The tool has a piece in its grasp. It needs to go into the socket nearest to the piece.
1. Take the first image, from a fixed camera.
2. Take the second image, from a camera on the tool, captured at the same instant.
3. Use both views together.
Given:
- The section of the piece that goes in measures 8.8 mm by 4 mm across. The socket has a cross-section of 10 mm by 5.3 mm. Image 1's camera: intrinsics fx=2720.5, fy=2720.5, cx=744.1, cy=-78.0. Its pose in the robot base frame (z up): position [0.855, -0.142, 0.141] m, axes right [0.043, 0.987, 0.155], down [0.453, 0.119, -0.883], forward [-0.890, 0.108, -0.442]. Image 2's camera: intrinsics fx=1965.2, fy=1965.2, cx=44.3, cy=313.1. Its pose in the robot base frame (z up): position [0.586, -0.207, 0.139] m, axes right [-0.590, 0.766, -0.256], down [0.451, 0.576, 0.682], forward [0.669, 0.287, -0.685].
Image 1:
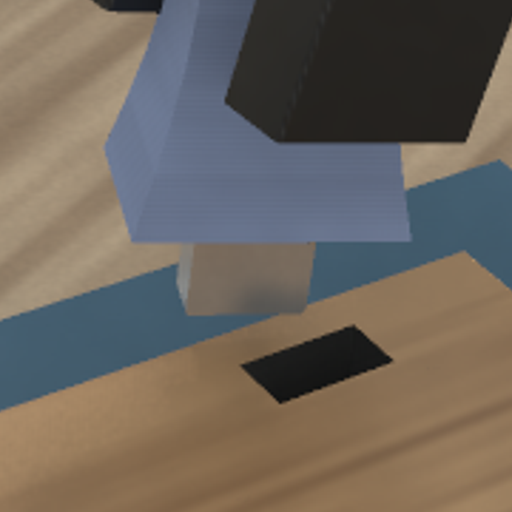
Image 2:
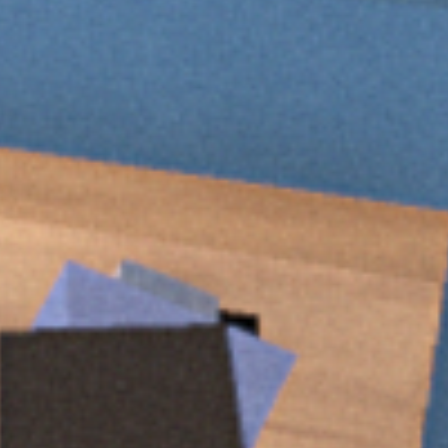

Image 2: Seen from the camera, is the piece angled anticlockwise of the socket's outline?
No
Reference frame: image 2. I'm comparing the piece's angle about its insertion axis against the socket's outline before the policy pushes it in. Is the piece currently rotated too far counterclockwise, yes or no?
No.
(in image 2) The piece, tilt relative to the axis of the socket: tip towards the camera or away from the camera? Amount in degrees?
away, 4°
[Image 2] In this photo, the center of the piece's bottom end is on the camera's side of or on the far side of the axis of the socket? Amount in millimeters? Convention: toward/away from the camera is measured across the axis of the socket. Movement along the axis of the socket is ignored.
camera's side, 5.5 mm
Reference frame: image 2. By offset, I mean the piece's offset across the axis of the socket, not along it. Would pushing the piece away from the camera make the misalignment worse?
No
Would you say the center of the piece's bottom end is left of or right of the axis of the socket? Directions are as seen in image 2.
left
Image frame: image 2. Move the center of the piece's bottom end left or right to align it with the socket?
right
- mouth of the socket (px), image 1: (317, 363)
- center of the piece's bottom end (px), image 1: (240, 300)
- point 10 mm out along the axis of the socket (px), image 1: (329, 249)
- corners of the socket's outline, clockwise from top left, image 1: (239, 365), (353, 324), (395, 361), (279, 404)
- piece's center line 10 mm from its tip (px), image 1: (257, 180)
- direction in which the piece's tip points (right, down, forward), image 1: [-0.19, 0.92, 0.35]
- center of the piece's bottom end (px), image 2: (162, 292)
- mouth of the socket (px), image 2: (201, 327)
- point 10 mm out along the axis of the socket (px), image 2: (177, 410)
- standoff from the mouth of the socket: 2.7 mm
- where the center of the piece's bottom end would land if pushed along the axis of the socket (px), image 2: (169, 270)
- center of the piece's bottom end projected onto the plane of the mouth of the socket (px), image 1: (237, 331)
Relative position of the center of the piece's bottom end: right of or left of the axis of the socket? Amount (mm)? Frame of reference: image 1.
left, 6.0 mm
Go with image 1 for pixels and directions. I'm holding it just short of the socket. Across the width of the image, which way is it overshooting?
To the left.
